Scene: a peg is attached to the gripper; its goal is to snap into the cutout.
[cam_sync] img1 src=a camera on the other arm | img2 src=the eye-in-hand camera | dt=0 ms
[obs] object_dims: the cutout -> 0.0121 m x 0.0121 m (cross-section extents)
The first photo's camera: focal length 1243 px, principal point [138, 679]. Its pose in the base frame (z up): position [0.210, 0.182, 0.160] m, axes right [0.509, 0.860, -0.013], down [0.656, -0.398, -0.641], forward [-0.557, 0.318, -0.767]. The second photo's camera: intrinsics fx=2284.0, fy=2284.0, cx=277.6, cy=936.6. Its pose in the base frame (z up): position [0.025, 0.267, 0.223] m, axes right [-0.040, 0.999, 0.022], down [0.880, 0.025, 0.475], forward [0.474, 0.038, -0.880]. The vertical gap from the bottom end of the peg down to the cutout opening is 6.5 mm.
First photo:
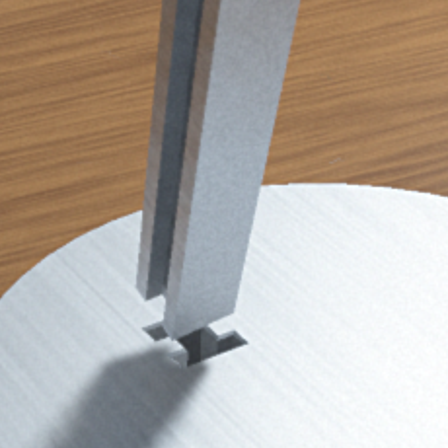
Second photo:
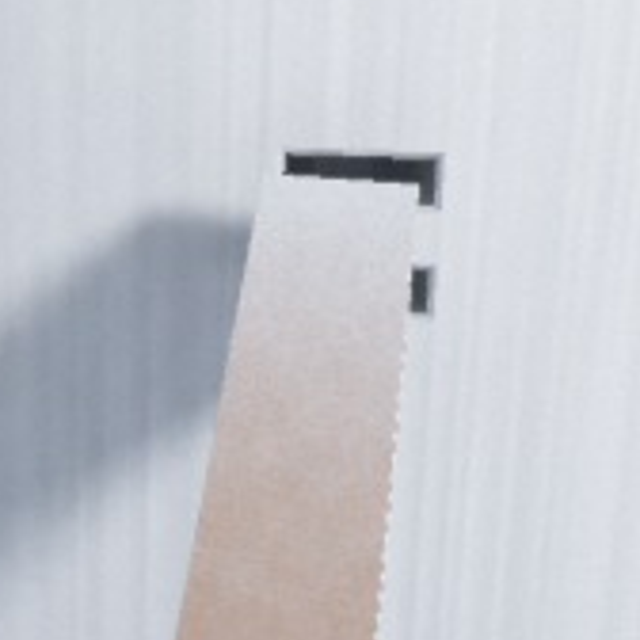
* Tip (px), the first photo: [184, 303]
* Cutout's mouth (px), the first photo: [194, 335]
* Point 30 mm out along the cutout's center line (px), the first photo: [199, 162]
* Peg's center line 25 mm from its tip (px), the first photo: [201, 191]
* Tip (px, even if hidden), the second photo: [338, 245]
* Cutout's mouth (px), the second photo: [356, 236]
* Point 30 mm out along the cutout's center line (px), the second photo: [379, 326]
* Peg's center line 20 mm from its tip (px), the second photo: [317, 390]
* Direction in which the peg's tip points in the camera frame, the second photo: [0.09, -0.72, 0.69]
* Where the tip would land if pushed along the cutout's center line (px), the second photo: [334, 228]
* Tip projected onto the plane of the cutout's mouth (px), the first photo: [183, 337]
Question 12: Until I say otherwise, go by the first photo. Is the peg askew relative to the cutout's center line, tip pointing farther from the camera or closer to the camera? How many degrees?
18 degrees farther
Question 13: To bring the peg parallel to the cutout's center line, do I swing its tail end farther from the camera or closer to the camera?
Farther
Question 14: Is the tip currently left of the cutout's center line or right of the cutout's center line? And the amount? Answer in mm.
1.8 mm left
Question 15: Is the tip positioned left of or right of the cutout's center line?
Left
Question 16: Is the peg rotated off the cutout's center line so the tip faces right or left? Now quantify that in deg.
5 degrees left
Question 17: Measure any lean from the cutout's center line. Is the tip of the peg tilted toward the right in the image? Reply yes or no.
no
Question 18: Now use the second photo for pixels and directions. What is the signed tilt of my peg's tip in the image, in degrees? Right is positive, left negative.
6°
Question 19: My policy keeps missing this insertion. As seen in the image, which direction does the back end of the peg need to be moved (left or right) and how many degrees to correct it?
Right, 6 degrees
